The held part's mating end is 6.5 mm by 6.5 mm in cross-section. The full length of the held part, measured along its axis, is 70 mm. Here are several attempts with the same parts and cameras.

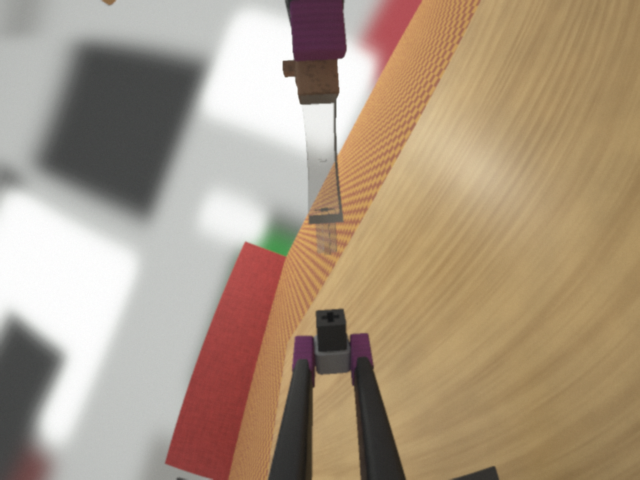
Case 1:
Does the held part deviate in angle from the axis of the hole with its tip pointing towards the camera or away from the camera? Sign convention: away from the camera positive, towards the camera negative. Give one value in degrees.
0.0
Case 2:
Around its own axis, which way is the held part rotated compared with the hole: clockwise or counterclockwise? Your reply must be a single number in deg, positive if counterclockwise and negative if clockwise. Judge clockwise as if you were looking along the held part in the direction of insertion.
0.0
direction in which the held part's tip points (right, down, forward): [0.06, 0.95, 0.30]

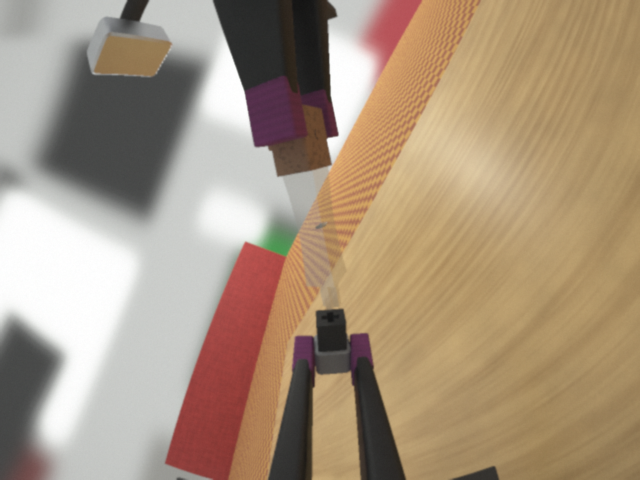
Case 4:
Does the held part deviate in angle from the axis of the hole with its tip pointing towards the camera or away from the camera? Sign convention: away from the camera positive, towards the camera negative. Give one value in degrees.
-0.3
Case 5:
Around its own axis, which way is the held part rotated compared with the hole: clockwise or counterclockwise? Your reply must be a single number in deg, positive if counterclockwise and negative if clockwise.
-25.4
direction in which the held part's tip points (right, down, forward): [0.18, 0.94, 0.29]

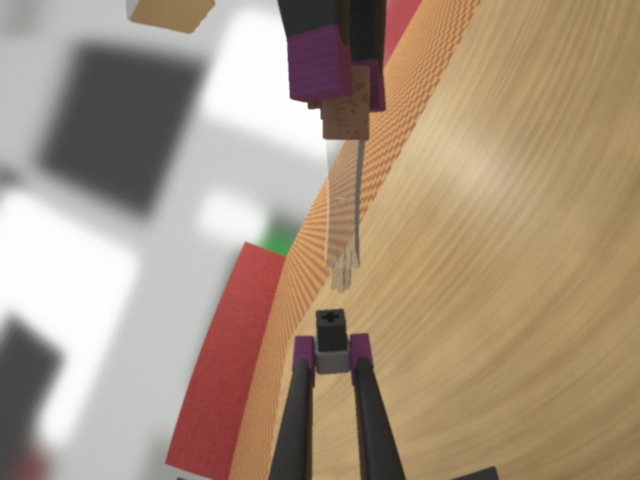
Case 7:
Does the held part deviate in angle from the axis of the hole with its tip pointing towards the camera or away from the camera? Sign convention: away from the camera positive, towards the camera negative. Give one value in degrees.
5.5
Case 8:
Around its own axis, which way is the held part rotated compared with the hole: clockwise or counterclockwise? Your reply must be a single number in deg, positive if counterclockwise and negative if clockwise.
-1.7
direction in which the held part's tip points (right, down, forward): [0.01, 0.92, 0.39]

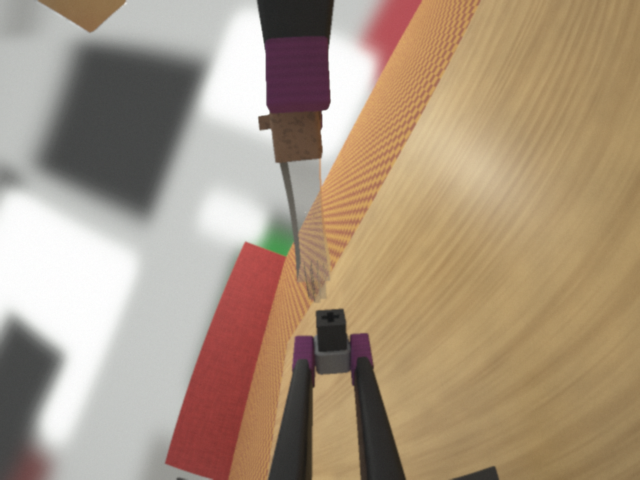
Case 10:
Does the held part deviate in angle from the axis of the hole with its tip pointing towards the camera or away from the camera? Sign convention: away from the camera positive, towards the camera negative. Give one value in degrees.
8.5
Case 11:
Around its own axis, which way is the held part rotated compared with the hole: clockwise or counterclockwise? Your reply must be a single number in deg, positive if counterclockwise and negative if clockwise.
-4.3
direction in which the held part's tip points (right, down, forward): [0.09, 0.89, 0.44]

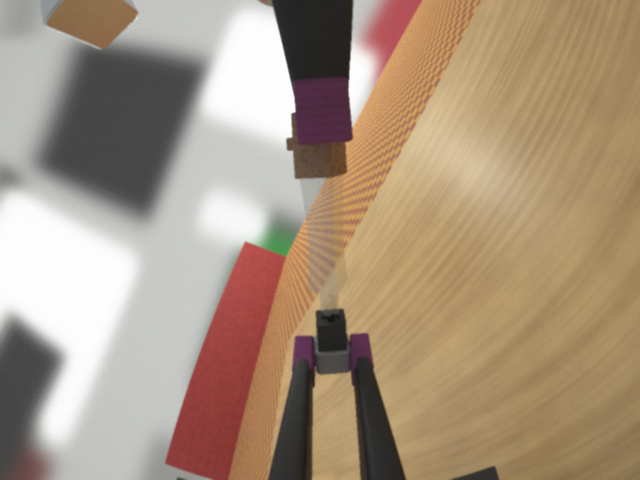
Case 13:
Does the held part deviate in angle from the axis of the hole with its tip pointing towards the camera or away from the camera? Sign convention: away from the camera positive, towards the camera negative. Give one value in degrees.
0.0
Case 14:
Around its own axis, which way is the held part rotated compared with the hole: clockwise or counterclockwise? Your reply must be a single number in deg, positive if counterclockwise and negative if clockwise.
-21.4
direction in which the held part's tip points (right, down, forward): [0.06, 0.95, 0.30]

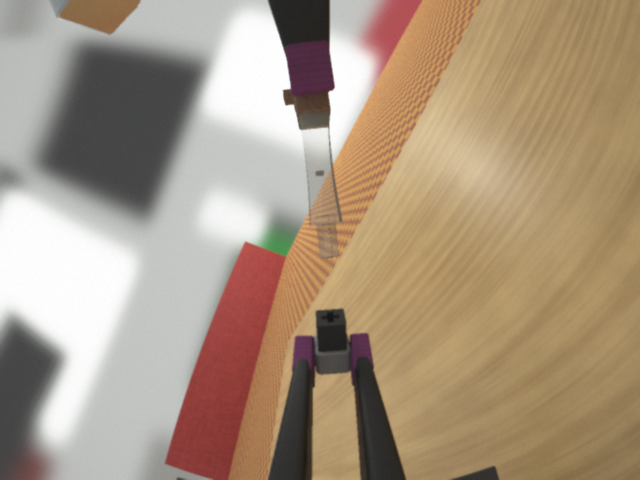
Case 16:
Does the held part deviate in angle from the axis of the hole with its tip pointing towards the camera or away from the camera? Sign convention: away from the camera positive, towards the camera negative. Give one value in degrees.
-15.9
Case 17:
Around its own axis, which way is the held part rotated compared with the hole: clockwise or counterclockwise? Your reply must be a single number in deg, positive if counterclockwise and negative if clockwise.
-0.2
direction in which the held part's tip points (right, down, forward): [0.11, 0.99, 0.03]

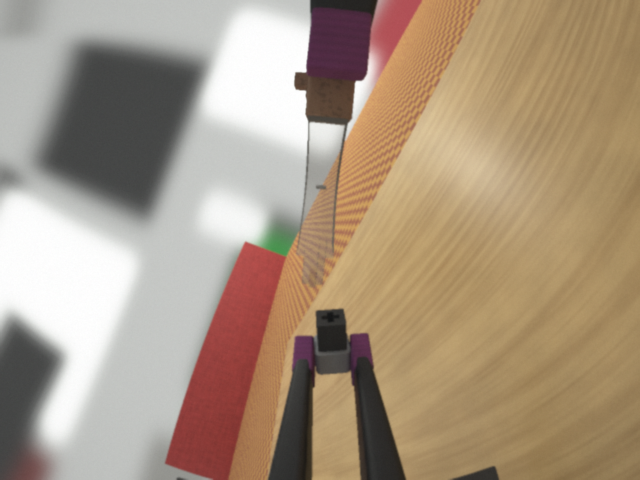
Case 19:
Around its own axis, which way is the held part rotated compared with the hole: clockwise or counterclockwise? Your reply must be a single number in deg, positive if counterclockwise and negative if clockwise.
-2.0
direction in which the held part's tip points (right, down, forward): [-0.09, 0.95, 0.30]
